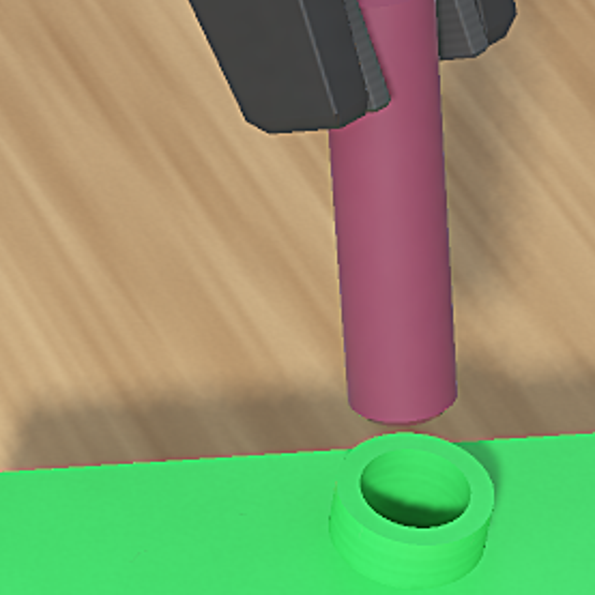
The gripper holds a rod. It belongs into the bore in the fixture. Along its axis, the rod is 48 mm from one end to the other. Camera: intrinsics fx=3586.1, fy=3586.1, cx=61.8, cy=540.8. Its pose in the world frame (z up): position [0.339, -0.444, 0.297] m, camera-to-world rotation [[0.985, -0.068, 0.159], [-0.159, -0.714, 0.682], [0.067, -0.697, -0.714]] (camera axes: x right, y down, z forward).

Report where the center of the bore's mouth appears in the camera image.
[415, 488]

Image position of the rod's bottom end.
[403, 405]

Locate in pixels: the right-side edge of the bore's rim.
[470, 498]

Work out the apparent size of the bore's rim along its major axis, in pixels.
112 px

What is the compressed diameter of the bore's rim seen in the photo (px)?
77 px

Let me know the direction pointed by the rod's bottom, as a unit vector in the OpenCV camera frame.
[0.10, 0.86, 0.50]

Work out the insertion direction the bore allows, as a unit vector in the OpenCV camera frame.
[-0.07, 0.70, 0.71]

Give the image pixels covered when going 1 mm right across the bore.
9.6

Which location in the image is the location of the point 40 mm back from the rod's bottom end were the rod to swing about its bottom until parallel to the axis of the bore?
[459, 103]

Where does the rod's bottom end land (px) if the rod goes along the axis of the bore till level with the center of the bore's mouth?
[391, 469]

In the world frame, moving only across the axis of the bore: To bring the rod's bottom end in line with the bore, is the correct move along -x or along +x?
+x

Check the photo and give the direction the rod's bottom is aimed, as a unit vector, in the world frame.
[0.12, -0.29, -0.95]

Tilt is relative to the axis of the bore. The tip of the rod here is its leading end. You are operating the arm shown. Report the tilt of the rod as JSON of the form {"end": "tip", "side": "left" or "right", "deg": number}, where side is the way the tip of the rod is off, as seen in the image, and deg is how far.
{"end": "tip", "side": "right", "deg": 13}

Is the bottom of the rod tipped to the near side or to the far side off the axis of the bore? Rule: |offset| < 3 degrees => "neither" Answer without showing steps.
Near side

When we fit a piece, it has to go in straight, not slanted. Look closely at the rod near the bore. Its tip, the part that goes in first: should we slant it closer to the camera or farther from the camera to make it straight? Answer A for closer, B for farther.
B

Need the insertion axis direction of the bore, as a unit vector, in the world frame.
[0.00, 0.00, -1.00]

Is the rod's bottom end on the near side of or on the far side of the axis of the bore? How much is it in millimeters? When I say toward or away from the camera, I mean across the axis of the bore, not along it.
Far side, 2.1 mm

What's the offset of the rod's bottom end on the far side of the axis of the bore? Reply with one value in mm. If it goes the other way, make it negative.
2.1

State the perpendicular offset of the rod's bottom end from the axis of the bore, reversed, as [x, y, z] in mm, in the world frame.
[1.9, -3.0, 0.0]
